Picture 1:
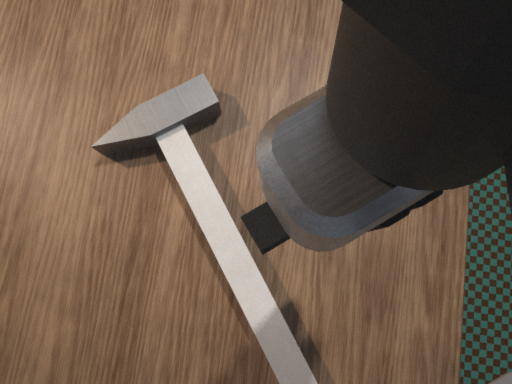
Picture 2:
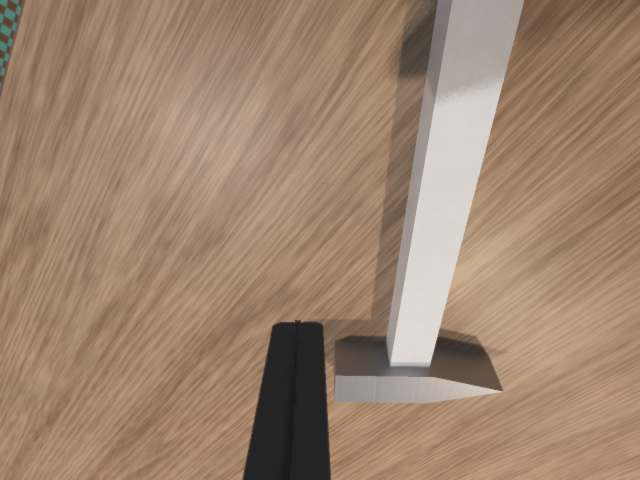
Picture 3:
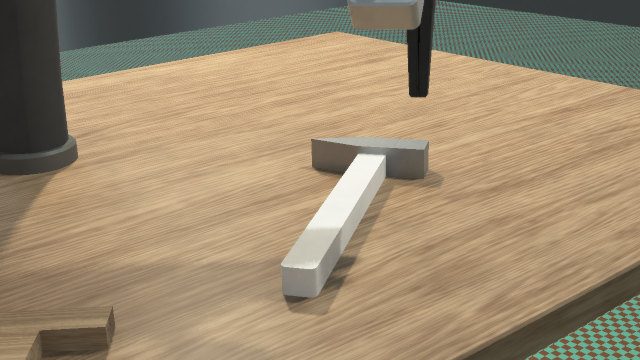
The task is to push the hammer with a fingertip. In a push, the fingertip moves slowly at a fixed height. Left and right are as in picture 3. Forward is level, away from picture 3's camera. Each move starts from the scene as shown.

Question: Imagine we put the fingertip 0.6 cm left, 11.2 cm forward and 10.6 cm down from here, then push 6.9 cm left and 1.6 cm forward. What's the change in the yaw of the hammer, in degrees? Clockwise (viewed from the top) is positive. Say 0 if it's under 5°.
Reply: 49

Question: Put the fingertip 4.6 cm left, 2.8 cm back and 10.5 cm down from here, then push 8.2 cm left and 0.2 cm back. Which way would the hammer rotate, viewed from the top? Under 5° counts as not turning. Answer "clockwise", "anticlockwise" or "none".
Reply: clockwise

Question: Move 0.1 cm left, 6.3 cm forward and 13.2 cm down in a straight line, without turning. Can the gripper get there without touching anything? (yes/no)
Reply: no

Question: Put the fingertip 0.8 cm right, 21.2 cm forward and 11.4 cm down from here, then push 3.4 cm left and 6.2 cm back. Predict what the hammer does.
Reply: It slides along with almost no turn.

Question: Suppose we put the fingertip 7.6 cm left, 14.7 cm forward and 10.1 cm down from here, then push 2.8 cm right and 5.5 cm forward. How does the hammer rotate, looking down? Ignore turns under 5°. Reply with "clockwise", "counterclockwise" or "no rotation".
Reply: clockwise

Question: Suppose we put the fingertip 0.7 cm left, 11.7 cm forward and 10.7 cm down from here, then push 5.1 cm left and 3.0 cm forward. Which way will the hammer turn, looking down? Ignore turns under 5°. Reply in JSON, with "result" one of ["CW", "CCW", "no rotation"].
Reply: {"result": "CW"}

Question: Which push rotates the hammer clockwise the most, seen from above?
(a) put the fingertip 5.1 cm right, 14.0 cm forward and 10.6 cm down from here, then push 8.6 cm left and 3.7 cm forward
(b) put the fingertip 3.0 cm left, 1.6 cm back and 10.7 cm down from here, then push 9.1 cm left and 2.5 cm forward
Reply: (b)

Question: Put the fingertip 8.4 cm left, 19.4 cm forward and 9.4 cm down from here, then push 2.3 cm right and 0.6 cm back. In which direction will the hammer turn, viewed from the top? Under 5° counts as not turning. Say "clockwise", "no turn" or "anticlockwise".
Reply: no turn

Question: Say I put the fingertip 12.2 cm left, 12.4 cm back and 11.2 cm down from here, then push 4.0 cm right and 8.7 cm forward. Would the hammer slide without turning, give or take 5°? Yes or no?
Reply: Yes
